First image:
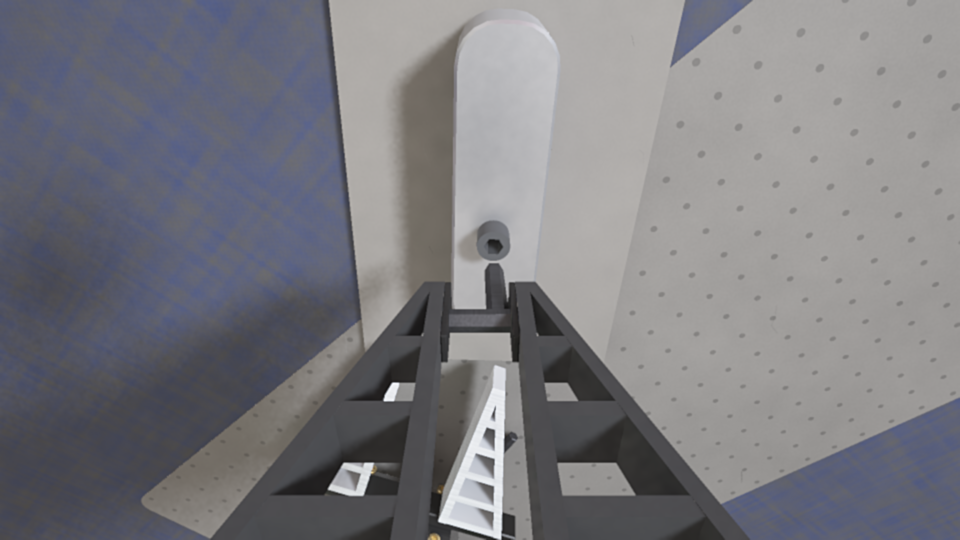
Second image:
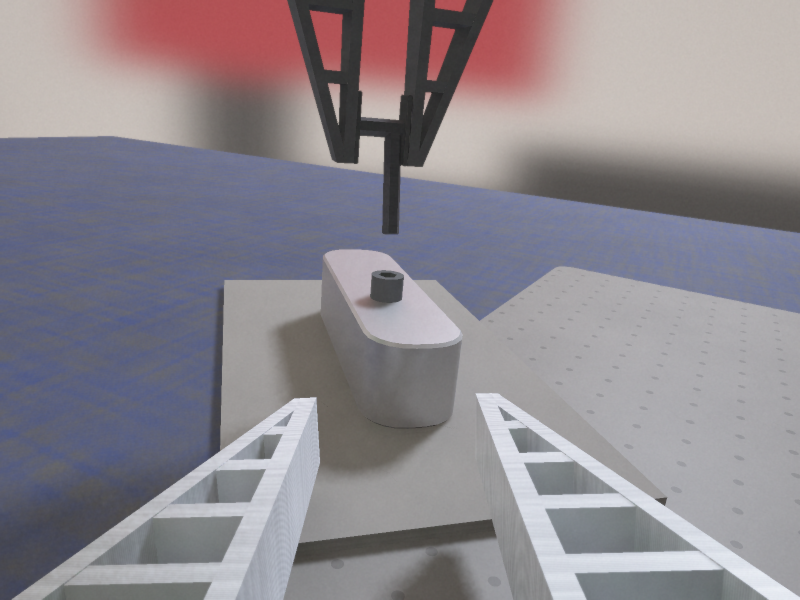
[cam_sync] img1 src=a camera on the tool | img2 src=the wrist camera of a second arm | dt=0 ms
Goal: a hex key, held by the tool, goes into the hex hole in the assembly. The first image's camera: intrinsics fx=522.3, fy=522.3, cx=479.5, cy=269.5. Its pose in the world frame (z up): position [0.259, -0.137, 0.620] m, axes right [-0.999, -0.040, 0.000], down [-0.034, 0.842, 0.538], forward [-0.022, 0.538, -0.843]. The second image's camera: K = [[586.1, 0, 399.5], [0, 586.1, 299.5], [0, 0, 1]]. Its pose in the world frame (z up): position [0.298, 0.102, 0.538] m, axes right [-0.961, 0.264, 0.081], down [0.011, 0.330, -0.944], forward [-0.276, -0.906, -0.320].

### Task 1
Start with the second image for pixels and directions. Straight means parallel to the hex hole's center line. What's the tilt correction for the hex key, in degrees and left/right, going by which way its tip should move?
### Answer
3° left
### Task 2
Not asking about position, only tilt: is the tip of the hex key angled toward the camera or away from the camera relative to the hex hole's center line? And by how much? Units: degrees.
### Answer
Toward, 11°
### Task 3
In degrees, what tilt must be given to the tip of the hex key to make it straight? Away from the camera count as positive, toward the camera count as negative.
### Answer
+11°
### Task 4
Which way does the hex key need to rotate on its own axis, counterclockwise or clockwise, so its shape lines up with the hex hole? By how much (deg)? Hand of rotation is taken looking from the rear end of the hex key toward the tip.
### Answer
Clockwise, 2°
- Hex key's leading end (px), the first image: x=493, y=270
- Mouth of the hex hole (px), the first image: x=493, y=246
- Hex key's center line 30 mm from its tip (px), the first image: x=498, y=320
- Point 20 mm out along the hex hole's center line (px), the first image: x=495, y=285
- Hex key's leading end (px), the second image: x=390, y=234
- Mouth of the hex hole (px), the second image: x=387, y=274
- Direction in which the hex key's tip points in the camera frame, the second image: [-0.03, 0.99, 0.14]
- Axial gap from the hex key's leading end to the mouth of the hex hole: 12.5 mm
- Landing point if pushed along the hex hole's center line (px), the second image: x=387, y=274
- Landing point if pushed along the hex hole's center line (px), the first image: x=492, y=247
